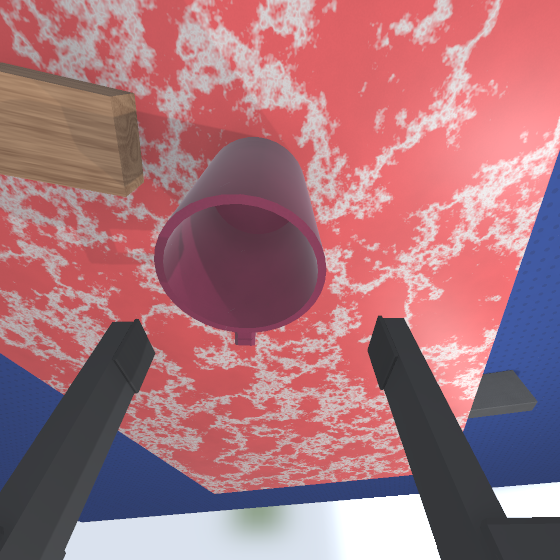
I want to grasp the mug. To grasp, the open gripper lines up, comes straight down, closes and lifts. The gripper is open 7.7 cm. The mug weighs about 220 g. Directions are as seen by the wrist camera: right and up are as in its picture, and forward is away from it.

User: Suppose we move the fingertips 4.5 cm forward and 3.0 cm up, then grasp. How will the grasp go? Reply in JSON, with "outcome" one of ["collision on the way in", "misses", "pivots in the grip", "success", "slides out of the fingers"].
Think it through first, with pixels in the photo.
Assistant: Open fingertips: [190, 258] and [340, 256]
Their height above the table: 7.6 cm
Way in: a finger hits the mug at [179, 300].
Answer: {"outcome": "collision on the way in"}
